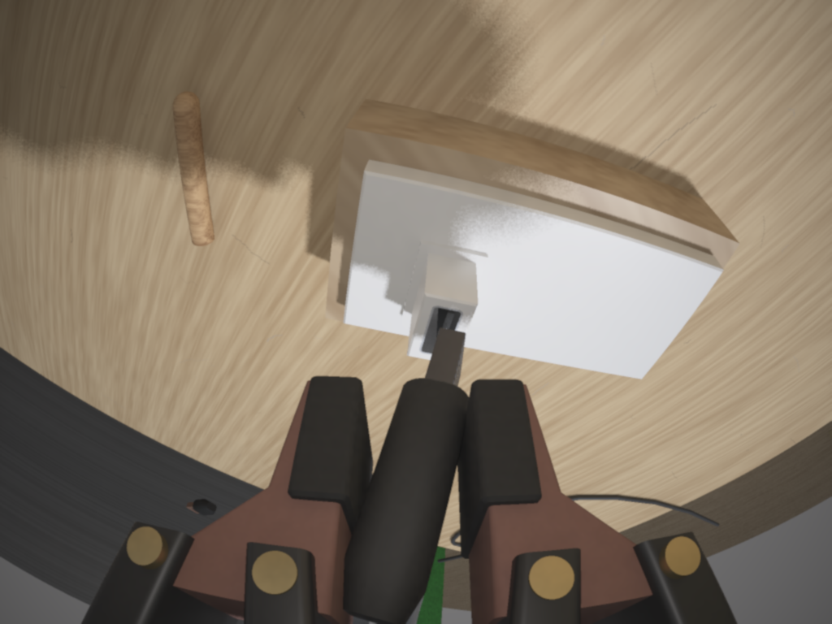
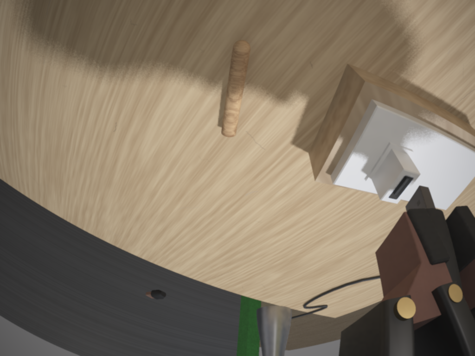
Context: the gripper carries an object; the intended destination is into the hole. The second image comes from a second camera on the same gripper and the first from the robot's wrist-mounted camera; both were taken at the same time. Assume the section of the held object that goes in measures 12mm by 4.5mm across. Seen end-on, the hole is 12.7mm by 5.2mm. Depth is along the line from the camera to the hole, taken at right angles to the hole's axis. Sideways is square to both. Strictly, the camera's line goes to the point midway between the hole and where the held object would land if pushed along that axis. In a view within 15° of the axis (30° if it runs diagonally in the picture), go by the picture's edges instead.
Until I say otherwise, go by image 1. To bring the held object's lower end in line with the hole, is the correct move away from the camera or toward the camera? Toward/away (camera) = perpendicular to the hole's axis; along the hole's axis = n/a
Away

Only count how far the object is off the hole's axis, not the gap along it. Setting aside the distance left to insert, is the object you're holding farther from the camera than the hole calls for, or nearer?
Nearer

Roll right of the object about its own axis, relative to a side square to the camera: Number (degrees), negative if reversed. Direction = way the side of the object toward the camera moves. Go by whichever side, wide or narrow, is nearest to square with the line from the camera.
-6

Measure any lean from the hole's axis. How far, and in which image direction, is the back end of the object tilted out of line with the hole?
10° to the left

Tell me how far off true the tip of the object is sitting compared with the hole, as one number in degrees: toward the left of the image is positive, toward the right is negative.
-10°

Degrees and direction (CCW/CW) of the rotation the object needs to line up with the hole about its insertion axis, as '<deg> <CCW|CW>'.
11 CW

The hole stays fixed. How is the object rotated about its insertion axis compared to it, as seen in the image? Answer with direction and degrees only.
counterclockwise 11 degrees

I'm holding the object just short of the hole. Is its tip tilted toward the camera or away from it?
Toward the camera.

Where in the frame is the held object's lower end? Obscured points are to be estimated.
(450, 352)

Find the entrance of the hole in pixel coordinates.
(440, 332)

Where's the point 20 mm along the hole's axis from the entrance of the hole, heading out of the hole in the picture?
(435, 418)

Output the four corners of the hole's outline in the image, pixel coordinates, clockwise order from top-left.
(434, 306), (461, 312), (445, 356), (420, 351)

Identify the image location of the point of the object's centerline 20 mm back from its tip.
(423, 452)

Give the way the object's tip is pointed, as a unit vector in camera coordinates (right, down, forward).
[0.25, -0.68, 0.69]

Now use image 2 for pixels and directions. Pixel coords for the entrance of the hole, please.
(400, 188)

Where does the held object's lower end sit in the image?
(416, 197)

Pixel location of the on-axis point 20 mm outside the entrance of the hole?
(419, 228)

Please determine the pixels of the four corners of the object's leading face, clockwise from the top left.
(419, 184), (428, 186), (414, 208), (404, 206)

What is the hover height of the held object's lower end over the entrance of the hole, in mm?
8.5

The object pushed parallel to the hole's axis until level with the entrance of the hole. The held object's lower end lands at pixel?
(408, 181)

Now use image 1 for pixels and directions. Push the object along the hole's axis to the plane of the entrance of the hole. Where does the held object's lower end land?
(451, 318)
